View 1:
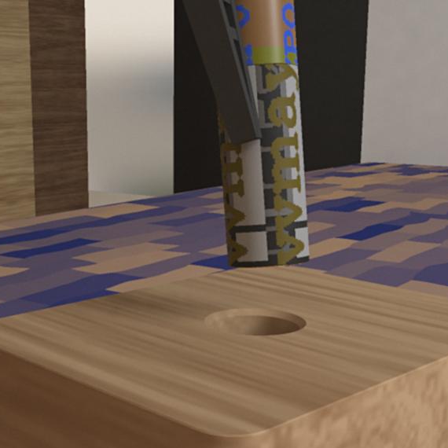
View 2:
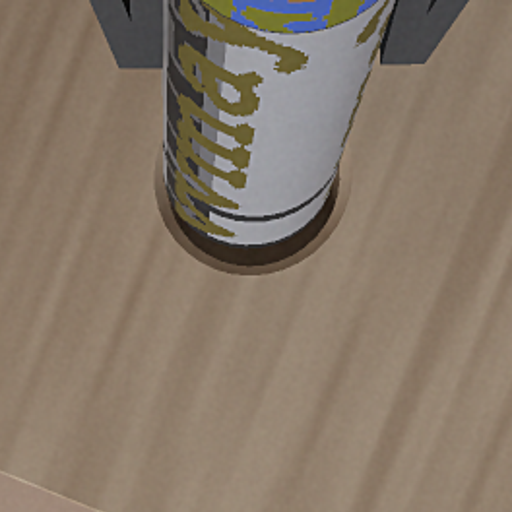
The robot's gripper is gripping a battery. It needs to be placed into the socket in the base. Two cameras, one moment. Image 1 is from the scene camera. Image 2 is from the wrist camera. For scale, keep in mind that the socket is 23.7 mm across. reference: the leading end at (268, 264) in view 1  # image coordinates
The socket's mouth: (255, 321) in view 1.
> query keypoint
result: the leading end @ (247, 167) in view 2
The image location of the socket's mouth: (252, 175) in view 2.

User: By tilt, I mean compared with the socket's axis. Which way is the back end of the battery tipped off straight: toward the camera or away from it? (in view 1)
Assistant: The back end is tipped away from the camera.
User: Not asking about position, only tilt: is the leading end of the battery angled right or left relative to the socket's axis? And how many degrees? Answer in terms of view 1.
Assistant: right, 5°
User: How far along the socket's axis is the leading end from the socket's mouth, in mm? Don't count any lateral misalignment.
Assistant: 15.8 mm
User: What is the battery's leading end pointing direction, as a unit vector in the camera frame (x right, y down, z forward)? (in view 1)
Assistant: [0.08, 0.99, 0.09]
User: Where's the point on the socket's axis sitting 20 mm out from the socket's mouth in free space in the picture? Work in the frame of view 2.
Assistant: (249, 127)
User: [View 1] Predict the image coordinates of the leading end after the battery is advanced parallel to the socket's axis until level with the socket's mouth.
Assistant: (267, 322)
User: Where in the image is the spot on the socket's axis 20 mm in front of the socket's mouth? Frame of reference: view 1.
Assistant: (256, 247)
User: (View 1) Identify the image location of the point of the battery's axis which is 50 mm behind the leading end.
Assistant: (255, 68)
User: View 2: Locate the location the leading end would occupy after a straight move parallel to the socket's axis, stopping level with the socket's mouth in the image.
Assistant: (250, 201)
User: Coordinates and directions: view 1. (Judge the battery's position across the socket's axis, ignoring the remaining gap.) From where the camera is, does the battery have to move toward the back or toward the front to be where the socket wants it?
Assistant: back
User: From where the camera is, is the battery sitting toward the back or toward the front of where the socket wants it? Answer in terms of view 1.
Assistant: front
